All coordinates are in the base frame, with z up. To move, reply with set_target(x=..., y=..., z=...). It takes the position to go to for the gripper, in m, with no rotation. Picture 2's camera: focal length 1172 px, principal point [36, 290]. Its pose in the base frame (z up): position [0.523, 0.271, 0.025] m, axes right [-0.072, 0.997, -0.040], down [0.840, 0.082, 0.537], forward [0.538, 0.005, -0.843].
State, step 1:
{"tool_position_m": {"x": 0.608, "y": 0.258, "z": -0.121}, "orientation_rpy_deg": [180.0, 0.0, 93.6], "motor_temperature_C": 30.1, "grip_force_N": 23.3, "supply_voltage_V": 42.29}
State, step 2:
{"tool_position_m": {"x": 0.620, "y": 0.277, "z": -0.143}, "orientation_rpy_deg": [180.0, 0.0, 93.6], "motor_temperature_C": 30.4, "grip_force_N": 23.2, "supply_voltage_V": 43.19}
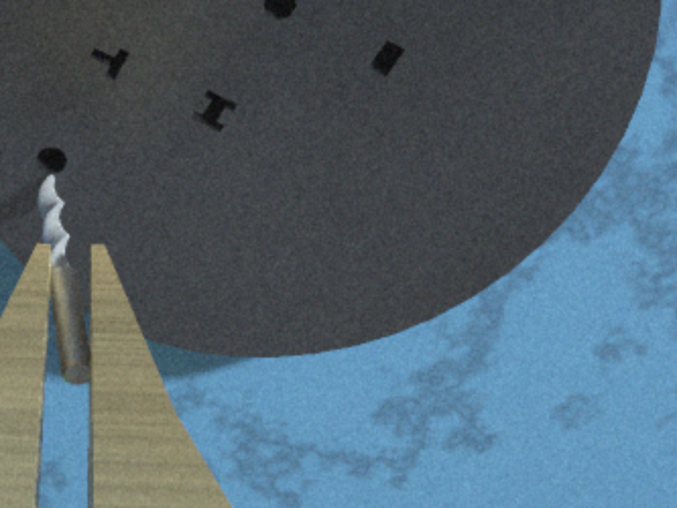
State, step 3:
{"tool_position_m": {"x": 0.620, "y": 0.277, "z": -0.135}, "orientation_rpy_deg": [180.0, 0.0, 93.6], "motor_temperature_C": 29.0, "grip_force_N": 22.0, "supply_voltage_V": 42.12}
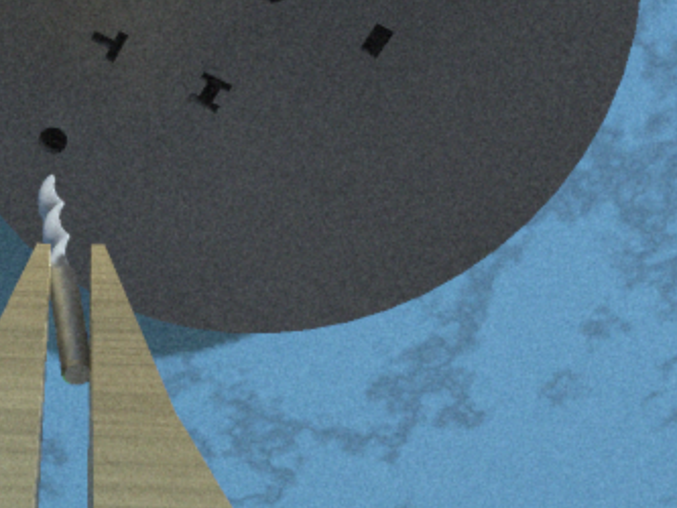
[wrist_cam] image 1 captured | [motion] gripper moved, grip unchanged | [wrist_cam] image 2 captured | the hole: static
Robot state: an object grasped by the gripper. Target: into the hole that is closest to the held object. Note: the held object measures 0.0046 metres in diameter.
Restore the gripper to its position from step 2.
set_target(x=0.620, y=0.277, z=-0.143)
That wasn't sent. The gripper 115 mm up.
set_target(x=0.620, y=0.277, z=-0.020)
